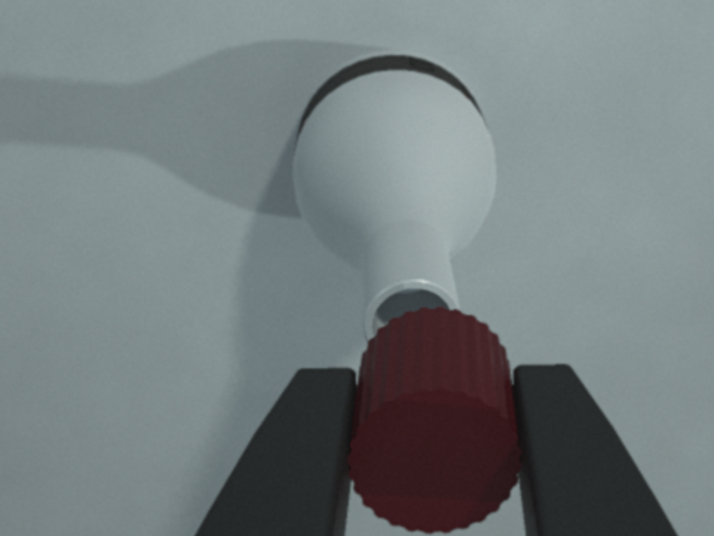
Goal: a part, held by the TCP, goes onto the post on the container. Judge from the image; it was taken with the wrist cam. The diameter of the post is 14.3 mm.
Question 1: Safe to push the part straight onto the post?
Not yet. Tilt the part's tail end 5 deg right, pivoting on its leading end. Shift the part 0.22 cm left and 0.20 cm toward the camera. Then guide it straight on.
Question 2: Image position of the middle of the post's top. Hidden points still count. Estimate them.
(412,324)
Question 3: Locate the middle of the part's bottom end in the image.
(434,373)
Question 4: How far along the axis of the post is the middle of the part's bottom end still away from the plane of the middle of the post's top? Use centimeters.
0.89 cm
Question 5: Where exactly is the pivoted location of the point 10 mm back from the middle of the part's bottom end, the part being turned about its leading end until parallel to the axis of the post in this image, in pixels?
(441,424)
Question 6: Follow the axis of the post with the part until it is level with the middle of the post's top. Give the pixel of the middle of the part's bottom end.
(429,334)
